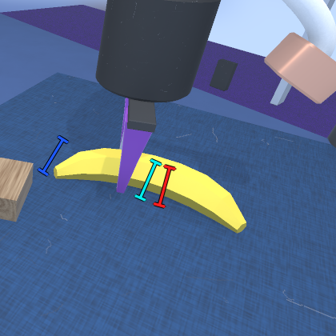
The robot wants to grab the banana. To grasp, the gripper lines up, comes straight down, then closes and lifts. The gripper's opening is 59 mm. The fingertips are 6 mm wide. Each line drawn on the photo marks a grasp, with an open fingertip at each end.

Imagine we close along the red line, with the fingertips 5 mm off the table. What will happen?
It's held firmly, and lifts cleanly.
